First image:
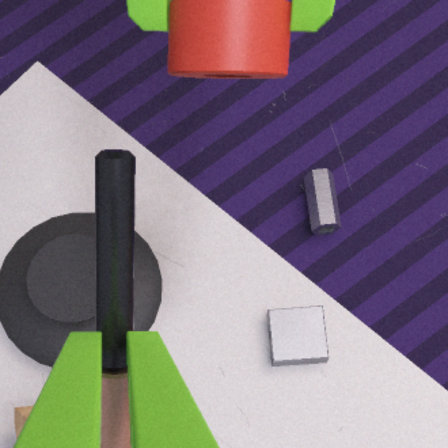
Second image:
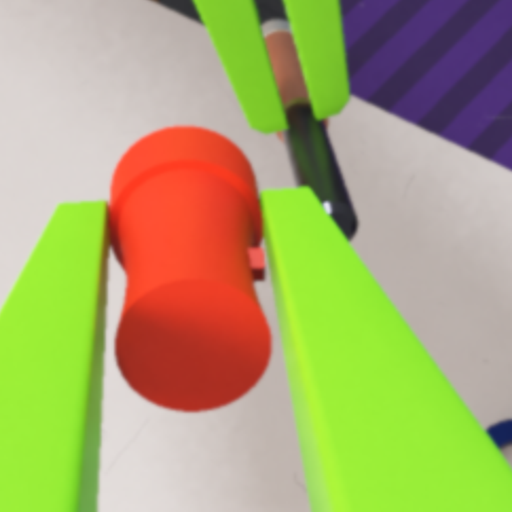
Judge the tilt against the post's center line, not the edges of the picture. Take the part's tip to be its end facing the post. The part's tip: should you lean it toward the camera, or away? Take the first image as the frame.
away

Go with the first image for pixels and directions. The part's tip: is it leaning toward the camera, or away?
toward

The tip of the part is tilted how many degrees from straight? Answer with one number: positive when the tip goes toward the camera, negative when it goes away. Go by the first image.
+3°

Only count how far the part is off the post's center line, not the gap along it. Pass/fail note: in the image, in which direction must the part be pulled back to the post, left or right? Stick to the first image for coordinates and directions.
Left

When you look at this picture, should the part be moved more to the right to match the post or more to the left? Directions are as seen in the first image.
left

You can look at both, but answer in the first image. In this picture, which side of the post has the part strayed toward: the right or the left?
It has strayed toward the right.

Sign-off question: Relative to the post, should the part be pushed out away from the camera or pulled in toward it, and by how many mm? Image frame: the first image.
Out away from the camera, 14.4 mm

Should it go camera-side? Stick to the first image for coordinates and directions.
No.
